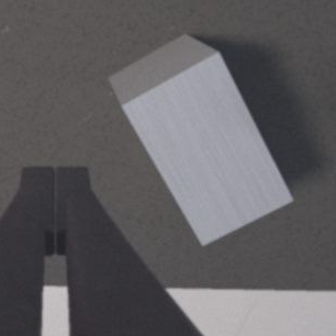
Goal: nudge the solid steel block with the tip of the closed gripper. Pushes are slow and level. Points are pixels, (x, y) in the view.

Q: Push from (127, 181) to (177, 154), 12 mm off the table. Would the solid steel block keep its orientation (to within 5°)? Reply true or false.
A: false
